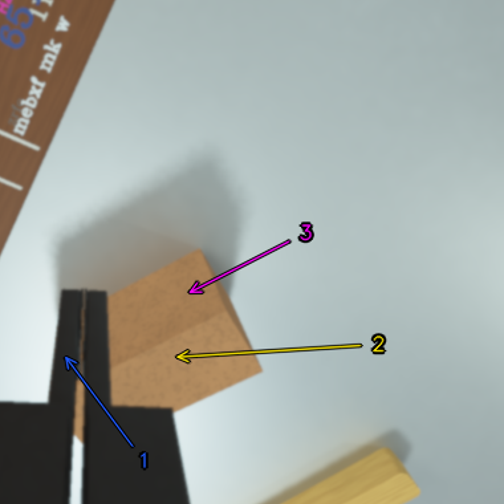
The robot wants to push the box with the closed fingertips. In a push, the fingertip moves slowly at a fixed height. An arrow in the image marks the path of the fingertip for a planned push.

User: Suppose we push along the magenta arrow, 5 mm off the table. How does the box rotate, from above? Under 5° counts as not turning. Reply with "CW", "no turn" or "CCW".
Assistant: no turn
